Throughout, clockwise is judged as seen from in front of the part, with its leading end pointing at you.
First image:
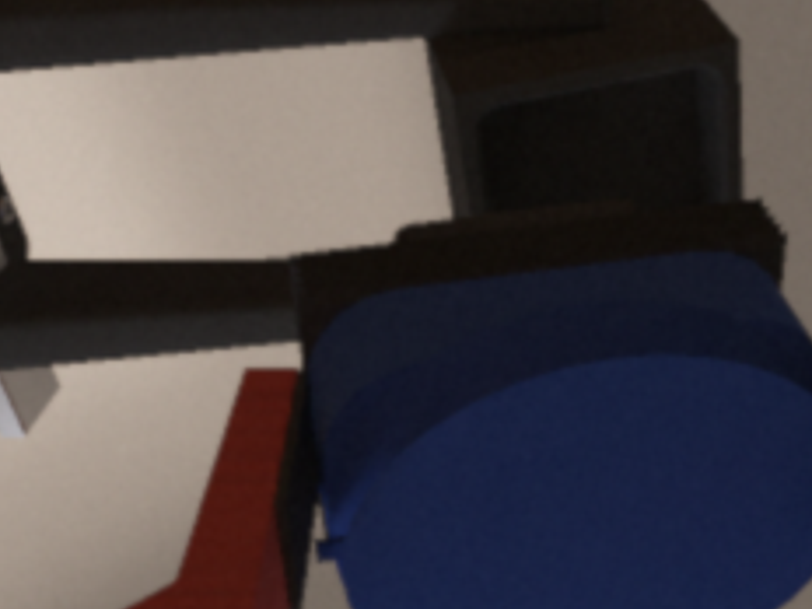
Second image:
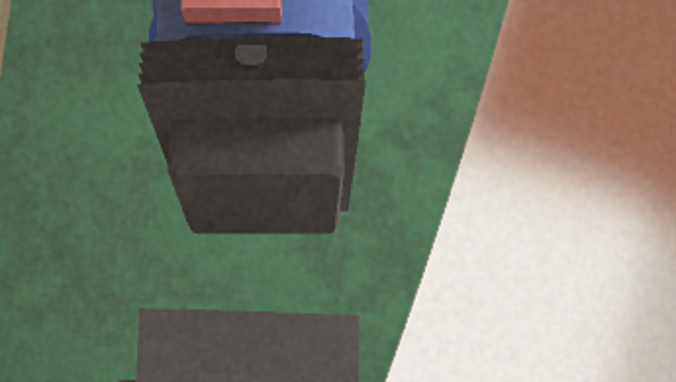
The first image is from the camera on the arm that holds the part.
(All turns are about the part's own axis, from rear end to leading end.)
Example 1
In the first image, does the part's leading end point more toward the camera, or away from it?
away
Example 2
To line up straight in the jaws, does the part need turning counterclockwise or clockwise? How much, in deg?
0°
